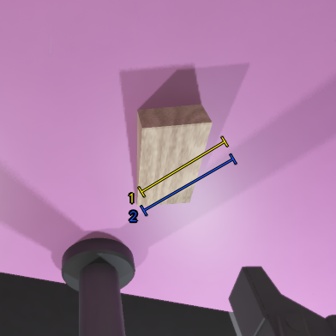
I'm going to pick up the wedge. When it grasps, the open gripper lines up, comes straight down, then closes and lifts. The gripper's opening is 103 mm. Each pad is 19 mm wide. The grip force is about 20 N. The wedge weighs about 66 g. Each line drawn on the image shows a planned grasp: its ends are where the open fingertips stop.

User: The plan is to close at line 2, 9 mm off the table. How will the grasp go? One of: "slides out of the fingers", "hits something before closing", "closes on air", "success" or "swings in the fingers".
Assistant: slides out of the fingers
